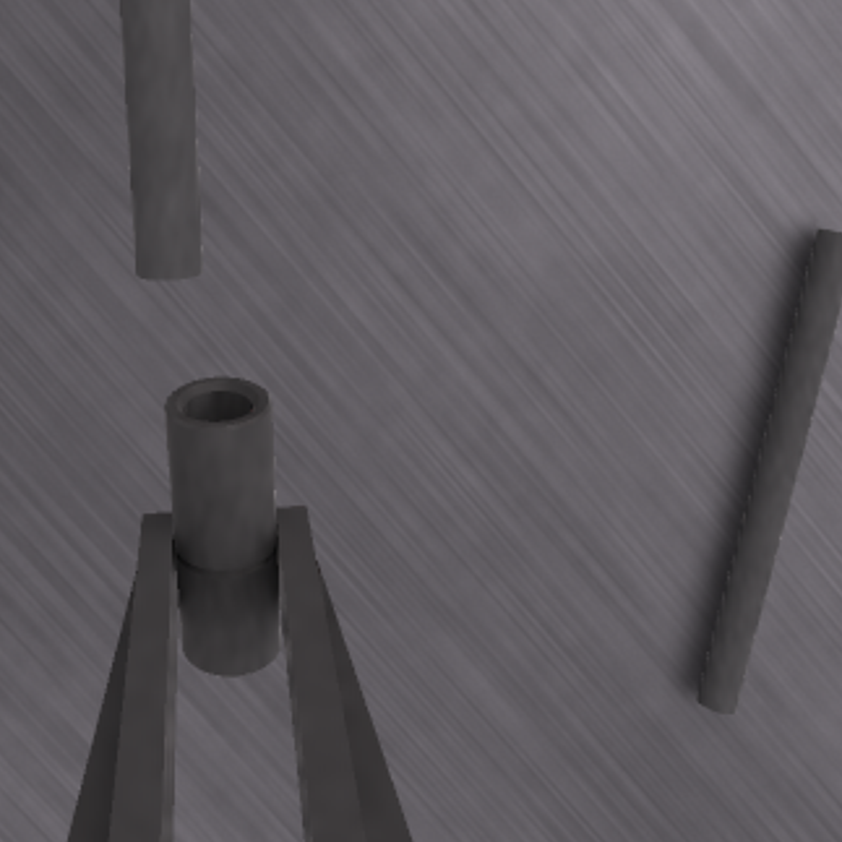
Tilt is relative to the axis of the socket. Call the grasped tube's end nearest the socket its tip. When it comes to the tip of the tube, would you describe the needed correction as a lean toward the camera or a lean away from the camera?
Away

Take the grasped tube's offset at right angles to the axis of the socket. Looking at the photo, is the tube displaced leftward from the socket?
Yes

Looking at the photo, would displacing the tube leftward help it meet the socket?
No

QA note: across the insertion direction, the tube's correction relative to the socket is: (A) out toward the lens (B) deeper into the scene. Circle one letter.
A
